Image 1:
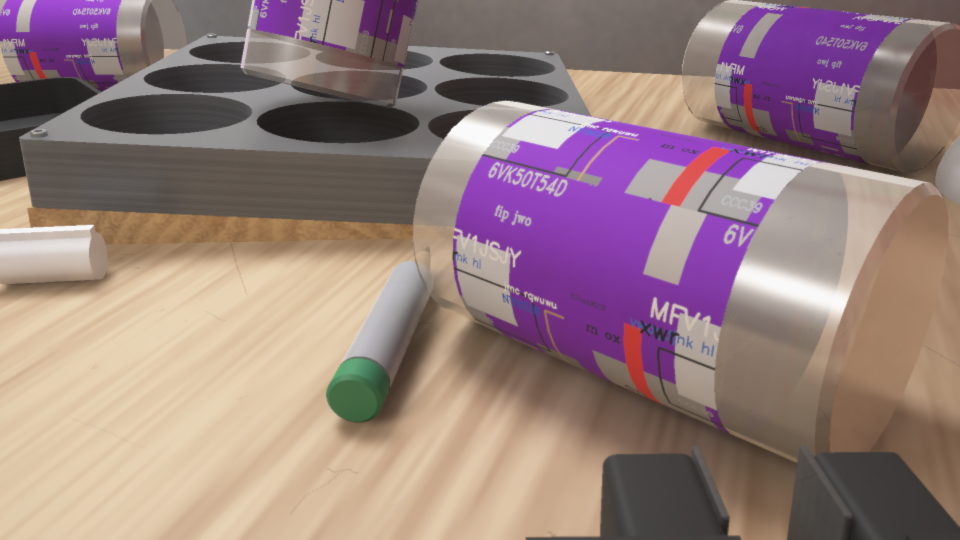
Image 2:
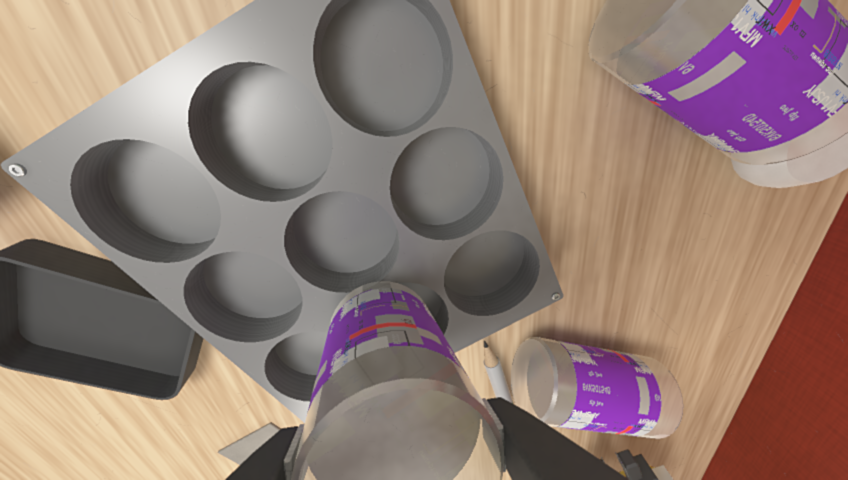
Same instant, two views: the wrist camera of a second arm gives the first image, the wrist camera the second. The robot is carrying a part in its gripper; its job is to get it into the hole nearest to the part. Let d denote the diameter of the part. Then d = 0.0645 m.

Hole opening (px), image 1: [339, 120]
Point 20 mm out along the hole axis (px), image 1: [338, 71]
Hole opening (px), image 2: [401, 323]
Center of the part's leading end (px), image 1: [318, 91]
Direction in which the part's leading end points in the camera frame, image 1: [-0.23, 0.96, 0.17]
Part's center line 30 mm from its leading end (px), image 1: [333, 18]
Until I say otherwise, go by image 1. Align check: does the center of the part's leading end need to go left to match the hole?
No
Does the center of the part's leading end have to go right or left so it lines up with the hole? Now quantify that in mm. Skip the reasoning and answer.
Right, 8.0 mm
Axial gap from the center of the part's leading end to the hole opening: 9.3 mm
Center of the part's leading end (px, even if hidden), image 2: [381, 329]
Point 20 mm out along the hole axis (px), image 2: [404, 344]
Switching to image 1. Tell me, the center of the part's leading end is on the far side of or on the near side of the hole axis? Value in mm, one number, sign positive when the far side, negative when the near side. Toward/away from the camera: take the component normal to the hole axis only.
11.7
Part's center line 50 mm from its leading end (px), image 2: [387, 369]
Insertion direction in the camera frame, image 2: [-0.15, -0.42, 0.90]
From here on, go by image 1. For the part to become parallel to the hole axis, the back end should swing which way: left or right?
Left
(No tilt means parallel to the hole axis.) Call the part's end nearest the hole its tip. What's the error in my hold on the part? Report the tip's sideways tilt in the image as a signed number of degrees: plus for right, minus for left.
-13°
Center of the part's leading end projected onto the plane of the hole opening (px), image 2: [381, 320]
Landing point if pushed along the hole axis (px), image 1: [319, 113]
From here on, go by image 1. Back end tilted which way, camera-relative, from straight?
Away from the camera.
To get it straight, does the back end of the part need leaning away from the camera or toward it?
Toward the camera
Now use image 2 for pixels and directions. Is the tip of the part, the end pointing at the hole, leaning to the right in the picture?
No
